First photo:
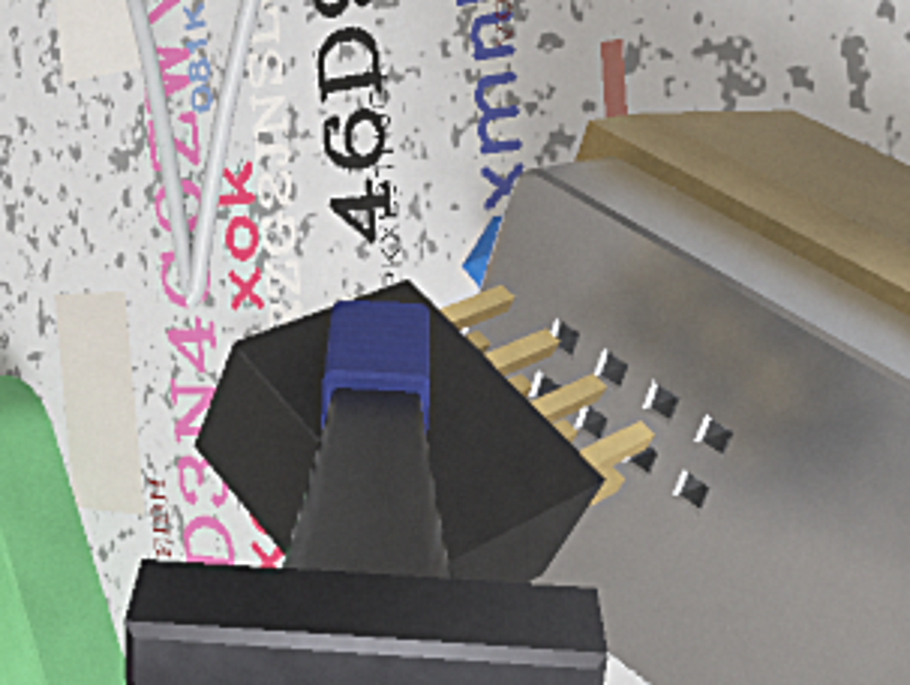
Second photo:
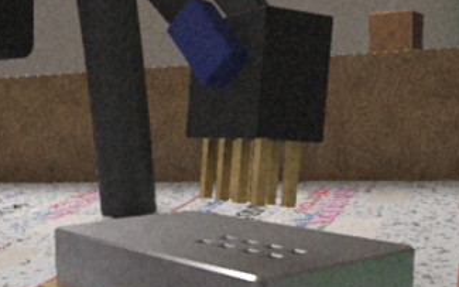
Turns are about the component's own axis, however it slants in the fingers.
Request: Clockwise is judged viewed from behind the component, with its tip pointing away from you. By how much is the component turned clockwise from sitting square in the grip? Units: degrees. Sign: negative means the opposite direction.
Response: 24
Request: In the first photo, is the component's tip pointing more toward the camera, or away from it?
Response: away
